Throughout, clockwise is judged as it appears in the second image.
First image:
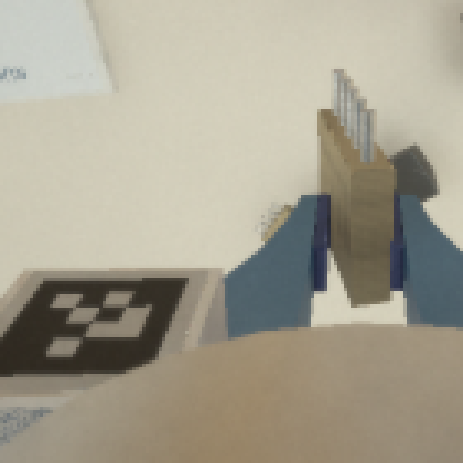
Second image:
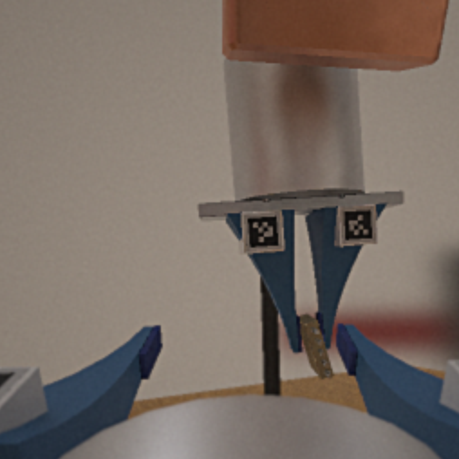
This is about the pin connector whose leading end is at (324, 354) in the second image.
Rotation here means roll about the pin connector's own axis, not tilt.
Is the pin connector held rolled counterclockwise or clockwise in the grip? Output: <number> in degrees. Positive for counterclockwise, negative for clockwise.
13
